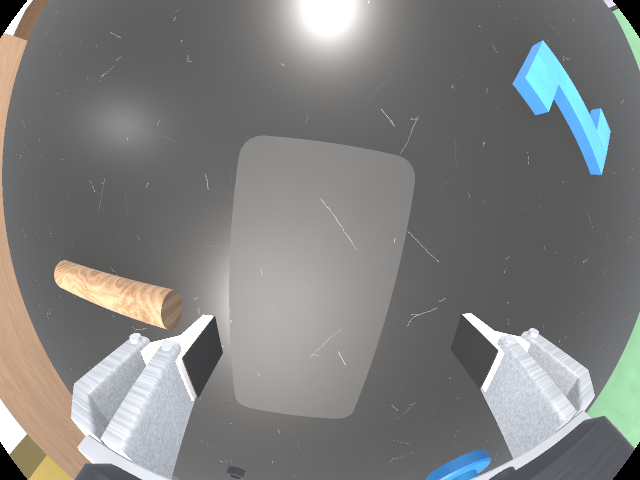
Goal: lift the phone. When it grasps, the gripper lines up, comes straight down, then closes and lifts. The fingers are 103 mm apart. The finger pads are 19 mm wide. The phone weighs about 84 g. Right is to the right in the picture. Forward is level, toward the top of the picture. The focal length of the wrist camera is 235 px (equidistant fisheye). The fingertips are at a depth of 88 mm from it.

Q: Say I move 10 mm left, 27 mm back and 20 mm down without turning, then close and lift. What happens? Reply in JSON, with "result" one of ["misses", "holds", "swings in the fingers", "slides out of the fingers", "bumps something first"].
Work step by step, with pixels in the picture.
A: Open fingertips: (225, 353) and (410, 355)
Their height above the table: 6 mm
Way in: clear.
The fingers overlap it by 3 mm from their tips.
Width at the pads: 75 mm
Once gripped, the pads press on it head-on.
Weight: about 84 g
Center of mass: (306, 313), 29 mm horizontally from the middle of where it's gripped
The pads can hold that.
Answer: {"result": "holds"}
